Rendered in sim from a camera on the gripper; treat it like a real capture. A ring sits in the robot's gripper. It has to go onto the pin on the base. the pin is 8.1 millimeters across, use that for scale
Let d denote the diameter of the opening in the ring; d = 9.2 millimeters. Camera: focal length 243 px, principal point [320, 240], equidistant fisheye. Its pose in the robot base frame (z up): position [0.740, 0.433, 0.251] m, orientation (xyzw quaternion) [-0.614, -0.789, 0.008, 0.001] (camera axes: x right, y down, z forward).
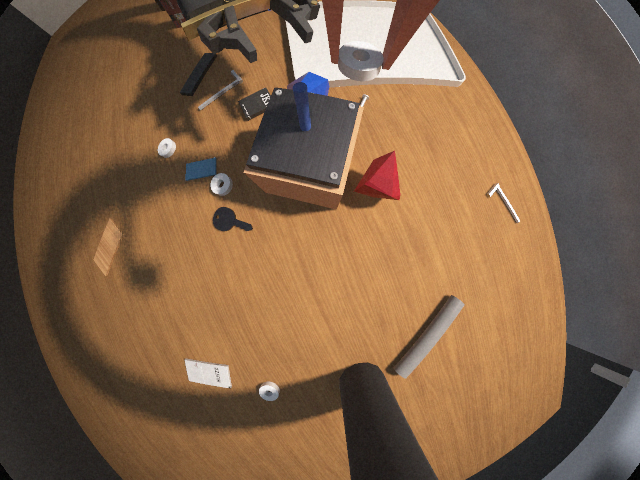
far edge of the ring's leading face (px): [358, 52]
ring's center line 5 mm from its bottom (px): [360, 60]
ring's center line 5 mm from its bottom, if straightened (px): [360, 60]

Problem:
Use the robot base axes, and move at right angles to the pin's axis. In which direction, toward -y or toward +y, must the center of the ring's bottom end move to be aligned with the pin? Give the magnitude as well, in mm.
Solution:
-y, 28.7 mm

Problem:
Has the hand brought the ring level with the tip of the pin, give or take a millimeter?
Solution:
no
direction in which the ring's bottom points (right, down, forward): [0.01, 0.01, 1.00]

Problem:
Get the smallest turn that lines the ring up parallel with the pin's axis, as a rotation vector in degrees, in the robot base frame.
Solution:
[0, 0, 0]
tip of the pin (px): [299, 86]

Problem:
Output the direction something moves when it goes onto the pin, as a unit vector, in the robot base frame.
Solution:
[0.00, 0.00, -1.00]

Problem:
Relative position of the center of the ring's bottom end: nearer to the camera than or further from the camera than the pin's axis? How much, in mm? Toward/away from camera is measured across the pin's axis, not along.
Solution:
further, 12.7 mm
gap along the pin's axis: 6.4 mm
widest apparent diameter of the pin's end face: 13 px
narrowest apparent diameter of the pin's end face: 9 px
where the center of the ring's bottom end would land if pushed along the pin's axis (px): [357, 73]

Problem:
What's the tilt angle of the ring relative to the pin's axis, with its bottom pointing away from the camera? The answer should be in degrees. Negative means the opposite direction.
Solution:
0.0

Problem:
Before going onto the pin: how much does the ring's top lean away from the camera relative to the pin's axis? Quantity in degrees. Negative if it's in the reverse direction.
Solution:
0.0
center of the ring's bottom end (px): [359, 66]
